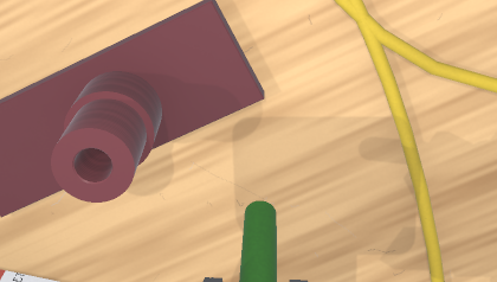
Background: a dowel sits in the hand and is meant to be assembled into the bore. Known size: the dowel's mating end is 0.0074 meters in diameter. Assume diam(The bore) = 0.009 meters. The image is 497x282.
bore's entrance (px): [92, 166]
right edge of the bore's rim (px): [111, 170]
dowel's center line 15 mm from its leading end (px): [258, 260]
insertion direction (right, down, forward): [0.03, -0.27, 0.96]
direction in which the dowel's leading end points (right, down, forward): [0.07, -0.26, 0.96]
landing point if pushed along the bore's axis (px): [260, 210]
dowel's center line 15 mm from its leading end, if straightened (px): [261, 261]
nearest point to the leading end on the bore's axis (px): [90, 169]

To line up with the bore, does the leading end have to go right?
no

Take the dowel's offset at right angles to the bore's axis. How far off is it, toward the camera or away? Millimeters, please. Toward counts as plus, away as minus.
-2.5 mm

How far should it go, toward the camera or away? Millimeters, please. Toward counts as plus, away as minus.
+2.5 mm
